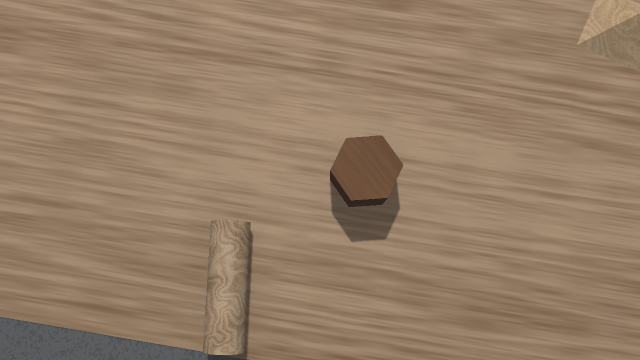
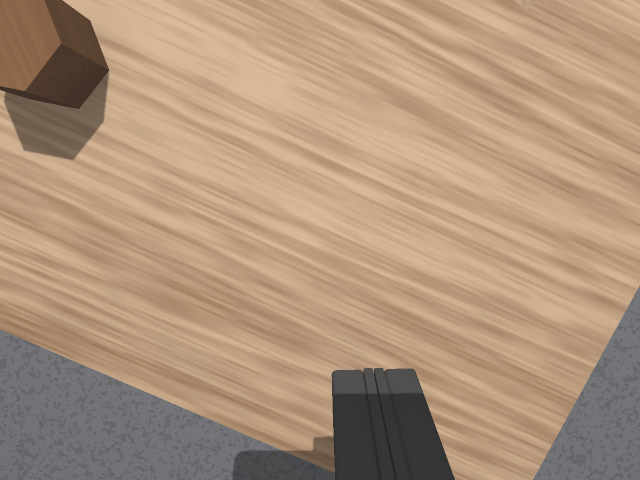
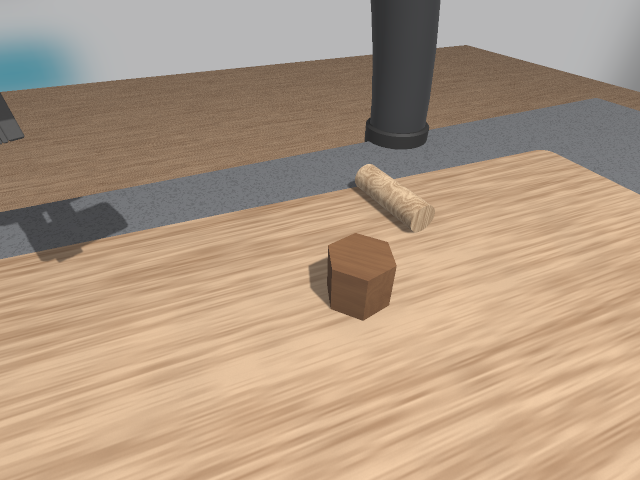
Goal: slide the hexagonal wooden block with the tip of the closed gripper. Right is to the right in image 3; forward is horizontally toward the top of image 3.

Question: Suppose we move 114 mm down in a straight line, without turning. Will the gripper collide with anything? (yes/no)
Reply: no
